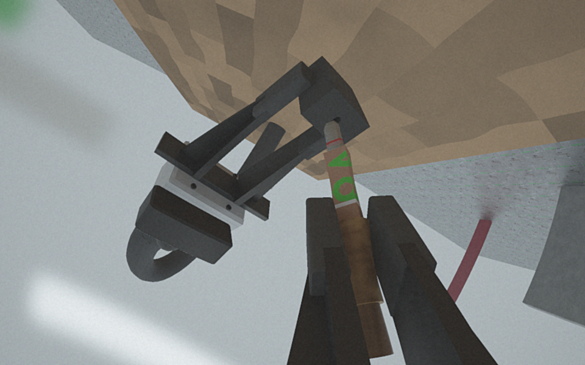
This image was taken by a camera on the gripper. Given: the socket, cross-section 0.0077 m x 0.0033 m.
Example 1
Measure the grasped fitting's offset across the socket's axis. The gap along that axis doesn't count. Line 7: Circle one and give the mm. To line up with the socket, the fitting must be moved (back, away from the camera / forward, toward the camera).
Back, away from the camera, 10 mm

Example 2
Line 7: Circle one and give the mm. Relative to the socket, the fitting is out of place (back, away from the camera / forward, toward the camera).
Forward, toward the camera, 10 mm

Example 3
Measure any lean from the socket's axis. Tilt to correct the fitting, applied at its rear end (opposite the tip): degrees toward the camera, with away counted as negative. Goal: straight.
12°

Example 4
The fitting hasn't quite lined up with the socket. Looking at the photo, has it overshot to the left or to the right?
It has overshot to the left.

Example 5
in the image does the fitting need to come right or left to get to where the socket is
right

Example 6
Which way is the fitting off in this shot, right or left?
It's off to the left.

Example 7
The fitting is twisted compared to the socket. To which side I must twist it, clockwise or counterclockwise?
Counterclockwise

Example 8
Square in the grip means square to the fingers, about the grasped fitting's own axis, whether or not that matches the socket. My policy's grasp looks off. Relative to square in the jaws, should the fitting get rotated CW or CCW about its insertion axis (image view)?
CW

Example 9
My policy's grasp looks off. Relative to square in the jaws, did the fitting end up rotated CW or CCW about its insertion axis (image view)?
CCW
